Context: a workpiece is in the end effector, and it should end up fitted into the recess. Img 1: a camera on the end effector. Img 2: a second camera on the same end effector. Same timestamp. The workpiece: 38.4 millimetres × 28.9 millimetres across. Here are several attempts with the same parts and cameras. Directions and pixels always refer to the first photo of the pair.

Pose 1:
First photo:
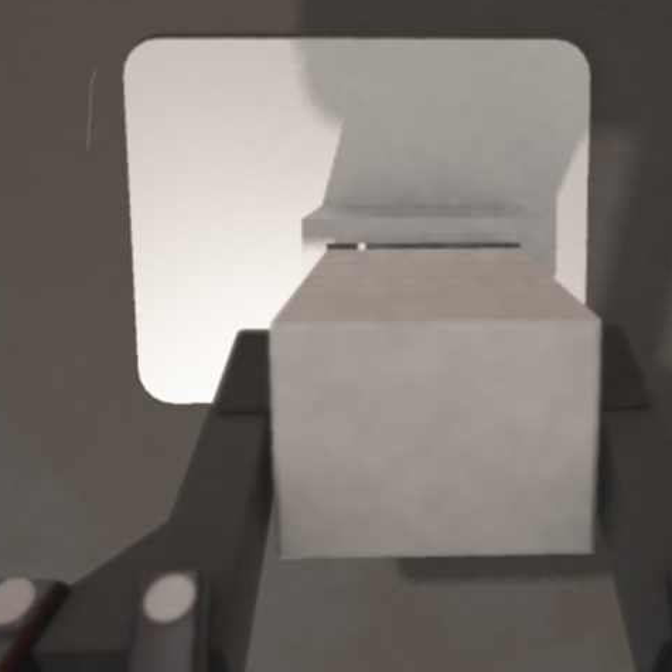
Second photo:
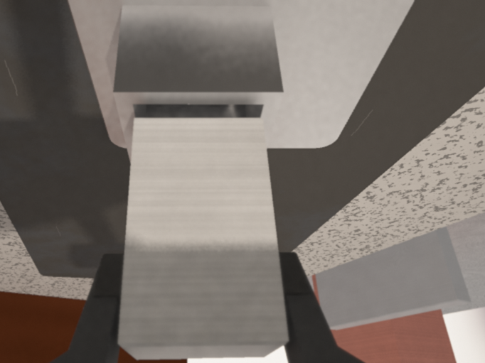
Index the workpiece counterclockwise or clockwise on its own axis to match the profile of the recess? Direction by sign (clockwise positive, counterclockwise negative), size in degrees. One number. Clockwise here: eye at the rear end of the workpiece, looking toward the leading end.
0

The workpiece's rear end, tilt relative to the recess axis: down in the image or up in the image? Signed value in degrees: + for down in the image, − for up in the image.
0
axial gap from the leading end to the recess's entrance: 4.0 mm

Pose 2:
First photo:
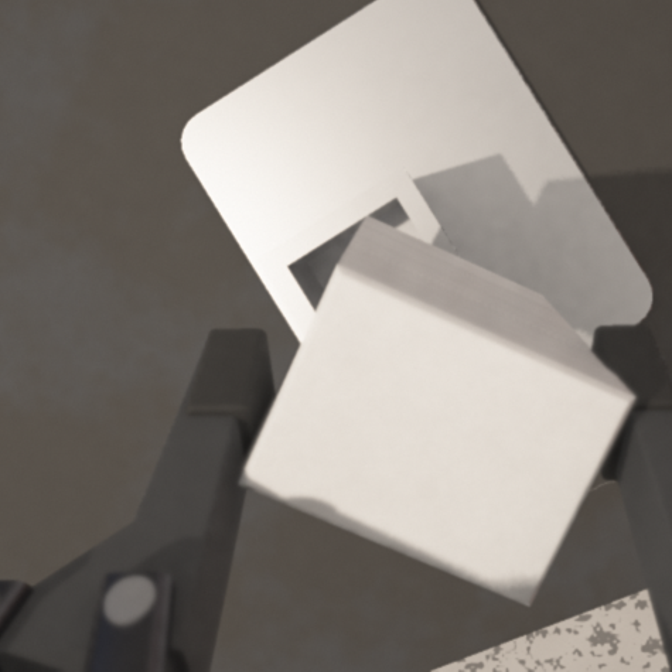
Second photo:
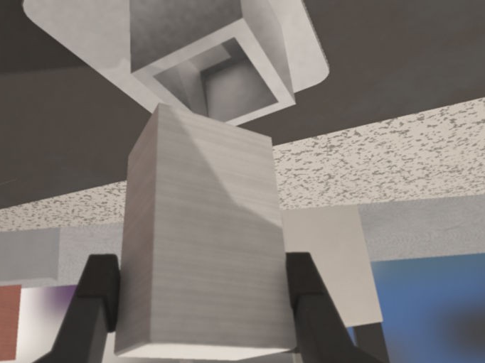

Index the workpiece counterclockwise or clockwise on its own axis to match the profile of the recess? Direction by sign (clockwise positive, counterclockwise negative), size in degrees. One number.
33

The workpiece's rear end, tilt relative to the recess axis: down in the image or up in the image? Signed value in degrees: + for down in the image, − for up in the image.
7
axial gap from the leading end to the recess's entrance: 22.2 mm

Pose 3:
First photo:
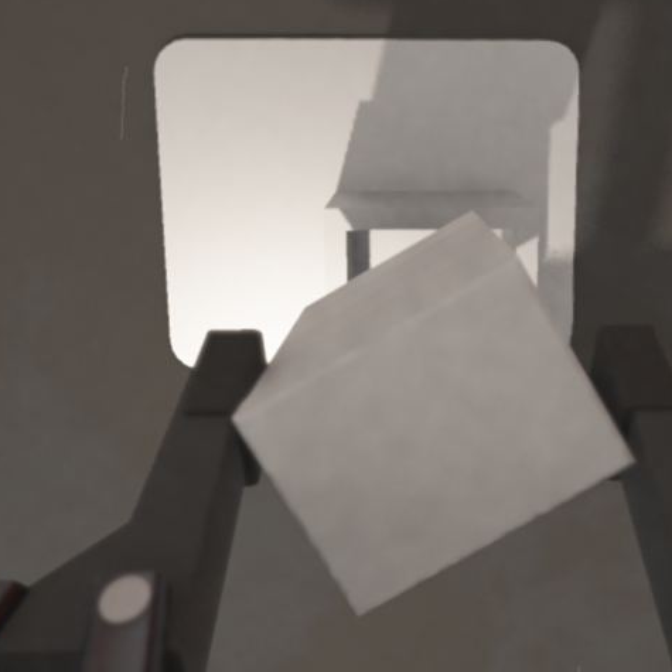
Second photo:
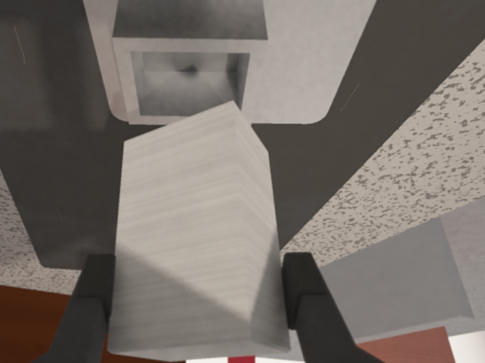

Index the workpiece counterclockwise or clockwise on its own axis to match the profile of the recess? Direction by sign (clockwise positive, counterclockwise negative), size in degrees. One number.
30

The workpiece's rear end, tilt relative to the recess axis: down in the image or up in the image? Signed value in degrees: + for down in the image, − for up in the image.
-3
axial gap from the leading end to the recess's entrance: 25.9 mm

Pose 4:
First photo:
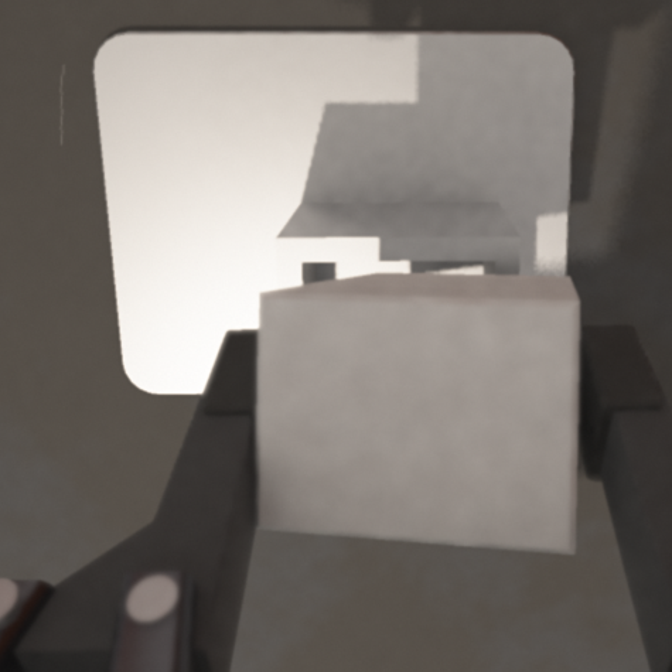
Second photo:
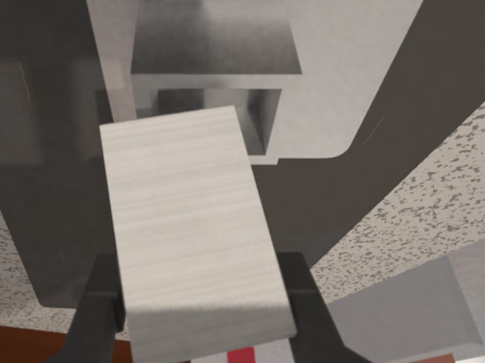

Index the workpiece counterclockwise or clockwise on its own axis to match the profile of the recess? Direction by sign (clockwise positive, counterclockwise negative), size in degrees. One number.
0

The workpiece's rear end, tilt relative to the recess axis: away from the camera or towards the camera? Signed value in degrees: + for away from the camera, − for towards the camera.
-15
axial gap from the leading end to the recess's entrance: 6.8 mm
